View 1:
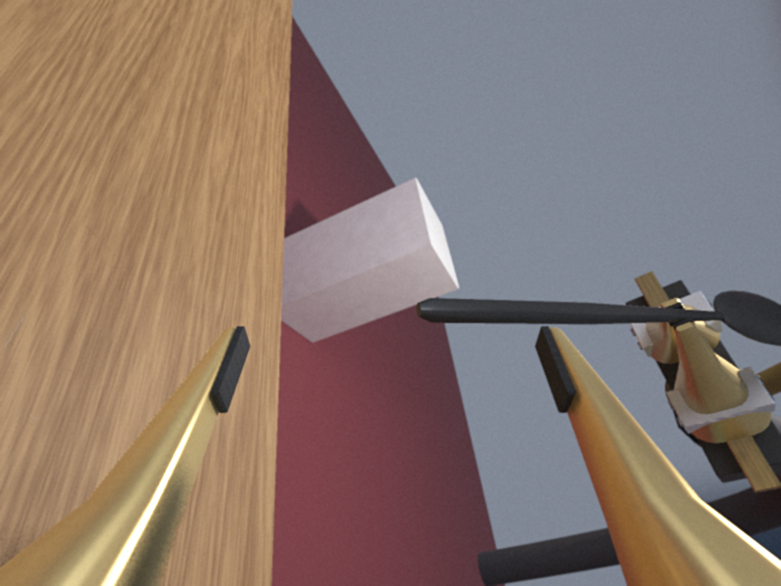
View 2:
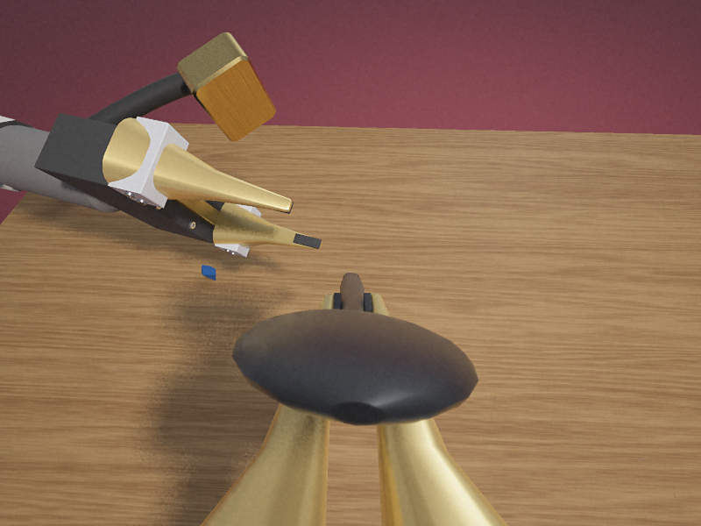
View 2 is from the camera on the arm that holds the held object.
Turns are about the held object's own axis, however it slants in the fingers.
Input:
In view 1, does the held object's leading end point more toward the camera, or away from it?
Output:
Toward
